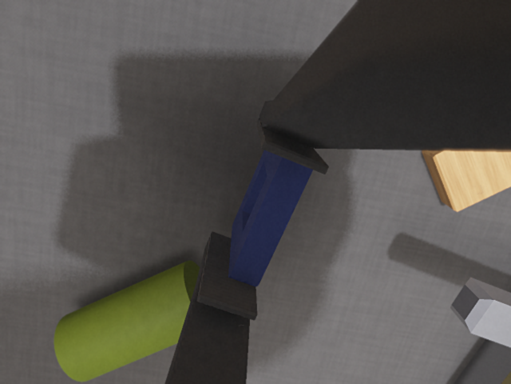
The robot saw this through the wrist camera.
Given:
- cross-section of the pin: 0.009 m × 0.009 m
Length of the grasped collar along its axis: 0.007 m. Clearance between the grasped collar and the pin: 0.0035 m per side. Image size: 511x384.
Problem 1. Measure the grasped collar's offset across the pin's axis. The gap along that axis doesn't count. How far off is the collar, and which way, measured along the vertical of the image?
5.9 mm toward the top
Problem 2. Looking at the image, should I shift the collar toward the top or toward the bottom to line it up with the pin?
Shift it toward the bottom of the image.
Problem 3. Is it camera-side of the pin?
No.
